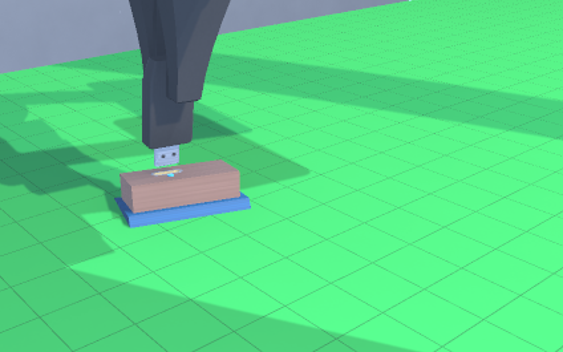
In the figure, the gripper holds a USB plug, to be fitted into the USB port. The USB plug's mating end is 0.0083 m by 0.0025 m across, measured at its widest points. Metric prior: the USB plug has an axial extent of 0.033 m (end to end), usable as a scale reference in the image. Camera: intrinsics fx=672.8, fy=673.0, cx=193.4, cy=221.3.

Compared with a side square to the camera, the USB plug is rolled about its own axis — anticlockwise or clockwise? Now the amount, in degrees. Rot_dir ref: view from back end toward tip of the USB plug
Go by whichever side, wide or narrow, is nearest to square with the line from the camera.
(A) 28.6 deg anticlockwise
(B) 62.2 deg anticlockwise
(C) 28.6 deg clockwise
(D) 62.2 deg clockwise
A
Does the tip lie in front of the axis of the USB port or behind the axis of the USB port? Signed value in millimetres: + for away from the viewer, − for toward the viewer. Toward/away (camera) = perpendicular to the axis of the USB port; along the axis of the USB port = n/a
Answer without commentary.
0.0
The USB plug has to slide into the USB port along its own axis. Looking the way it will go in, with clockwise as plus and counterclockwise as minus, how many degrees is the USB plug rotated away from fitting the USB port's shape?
-11.4°
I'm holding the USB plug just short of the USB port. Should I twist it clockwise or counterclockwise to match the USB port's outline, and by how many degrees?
Clockwise, 11.4 degrees.
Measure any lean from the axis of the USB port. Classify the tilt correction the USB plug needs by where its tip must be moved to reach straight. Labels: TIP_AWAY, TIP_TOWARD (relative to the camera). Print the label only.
TIP_TOWARD
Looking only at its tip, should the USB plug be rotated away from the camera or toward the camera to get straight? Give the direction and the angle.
Toward the camera, 9.8°
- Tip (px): (166, 163)
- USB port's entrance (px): (166, 172)
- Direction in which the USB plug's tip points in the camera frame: [-0.04, 0.87, 0.49]
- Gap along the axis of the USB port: 2.7 mm
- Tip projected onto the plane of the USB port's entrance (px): (167, 172)
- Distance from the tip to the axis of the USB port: 0.1 mm
